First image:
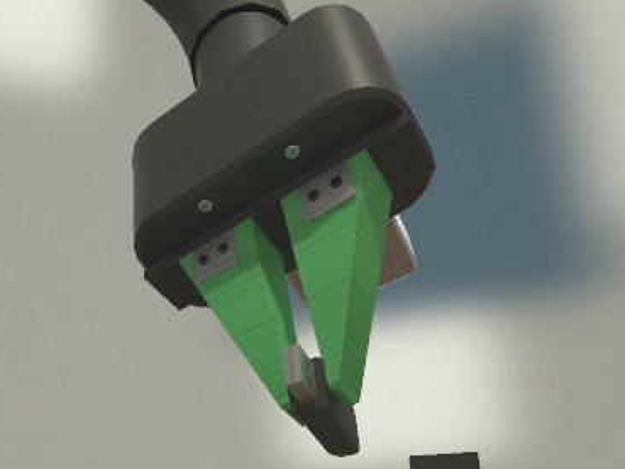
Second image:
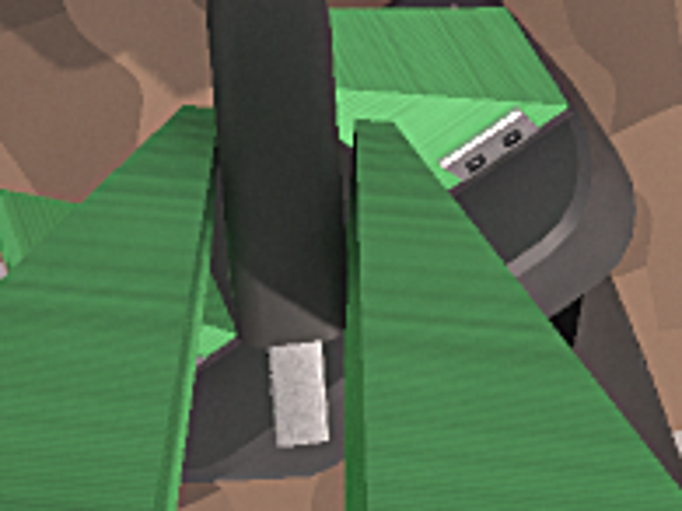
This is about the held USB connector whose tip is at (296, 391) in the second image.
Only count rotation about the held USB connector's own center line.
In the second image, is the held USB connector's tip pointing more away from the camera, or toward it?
Away
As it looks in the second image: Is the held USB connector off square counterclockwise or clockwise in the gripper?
Counterclockwise
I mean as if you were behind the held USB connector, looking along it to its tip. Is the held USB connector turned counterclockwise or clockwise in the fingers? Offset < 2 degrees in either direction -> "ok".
Counterclockwise
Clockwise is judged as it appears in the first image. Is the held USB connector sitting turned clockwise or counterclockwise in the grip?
Clockwise
